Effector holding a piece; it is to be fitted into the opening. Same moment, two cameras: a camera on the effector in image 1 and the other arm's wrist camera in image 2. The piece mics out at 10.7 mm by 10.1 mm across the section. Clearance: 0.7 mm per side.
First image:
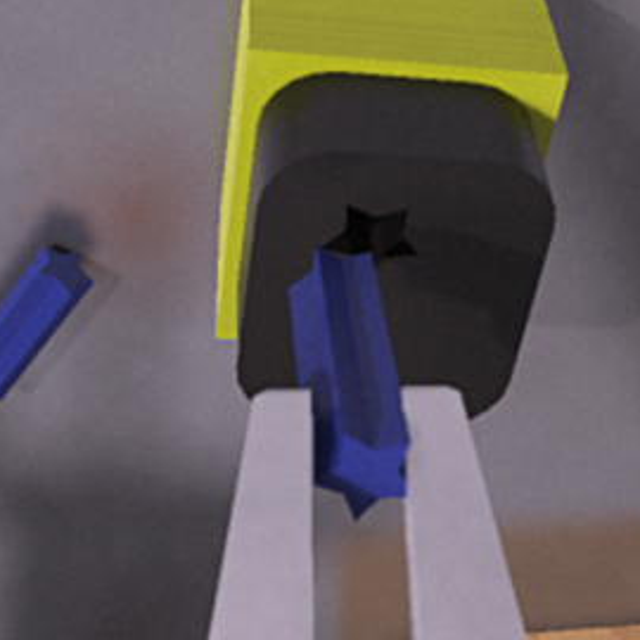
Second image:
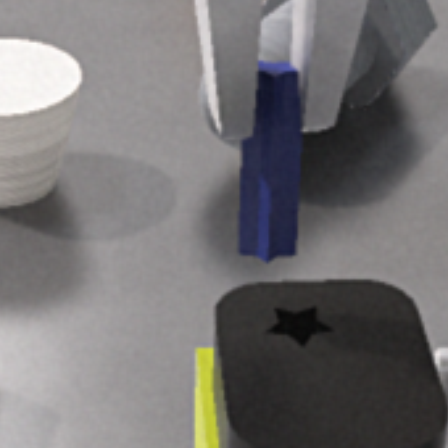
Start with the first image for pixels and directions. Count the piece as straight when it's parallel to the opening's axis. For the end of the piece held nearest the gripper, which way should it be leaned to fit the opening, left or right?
left
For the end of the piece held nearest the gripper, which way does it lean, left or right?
right
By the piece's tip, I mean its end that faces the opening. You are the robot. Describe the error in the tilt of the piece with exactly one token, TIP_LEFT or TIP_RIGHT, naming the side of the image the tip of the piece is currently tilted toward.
TIP_LEFT
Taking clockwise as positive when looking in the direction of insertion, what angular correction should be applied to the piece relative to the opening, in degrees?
-5°
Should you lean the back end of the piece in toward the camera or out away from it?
away
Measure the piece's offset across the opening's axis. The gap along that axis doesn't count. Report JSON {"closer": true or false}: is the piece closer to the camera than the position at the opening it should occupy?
{"closer": true}
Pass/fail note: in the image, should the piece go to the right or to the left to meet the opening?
To the right
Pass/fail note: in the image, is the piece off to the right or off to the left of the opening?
Off to the left
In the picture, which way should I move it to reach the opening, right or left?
right
